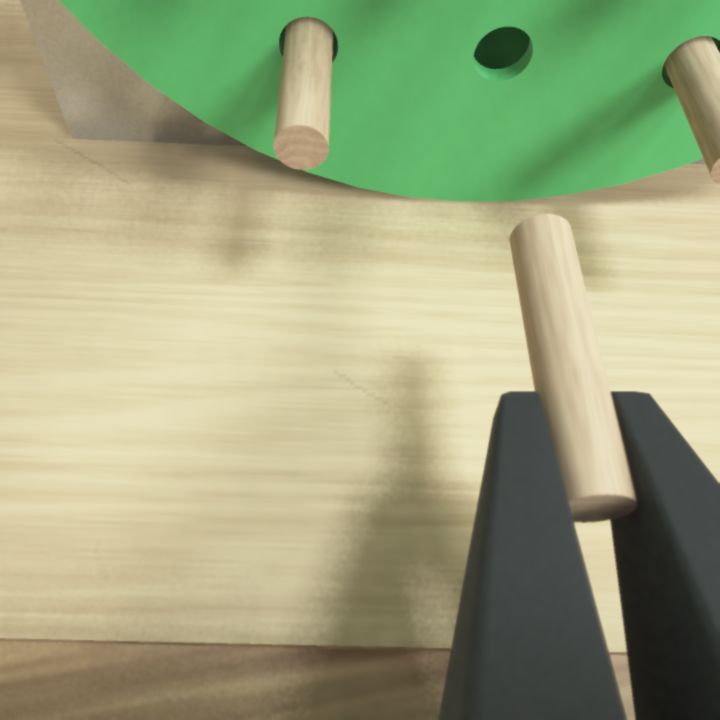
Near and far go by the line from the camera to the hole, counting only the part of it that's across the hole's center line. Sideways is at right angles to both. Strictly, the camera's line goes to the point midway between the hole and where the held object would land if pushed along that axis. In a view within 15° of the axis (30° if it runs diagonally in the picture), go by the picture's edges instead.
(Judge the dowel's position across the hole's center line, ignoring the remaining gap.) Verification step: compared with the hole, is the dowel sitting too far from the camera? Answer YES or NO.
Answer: NO

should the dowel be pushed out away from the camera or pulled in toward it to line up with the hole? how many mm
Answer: pushed out away from the camera, 1 mm

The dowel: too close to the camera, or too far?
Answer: Too close
